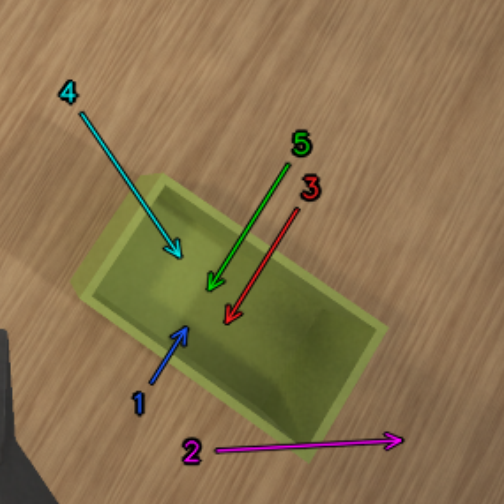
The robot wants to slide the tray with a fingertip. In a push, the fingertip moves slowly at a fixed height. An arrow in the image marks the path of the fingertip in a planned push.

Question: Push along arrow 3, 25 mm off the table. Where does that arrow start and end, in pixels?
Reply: From (297, 209) to (226, 321)

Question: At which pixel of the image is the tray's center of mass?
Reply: (210, 299)

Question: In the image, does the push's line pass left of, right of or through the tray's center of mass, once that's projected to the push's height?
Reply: Right of it

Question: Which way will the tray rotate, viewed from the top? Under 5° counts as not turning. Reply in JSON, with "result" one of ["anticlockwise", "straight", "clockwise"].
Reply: {"result": "clockwise"}
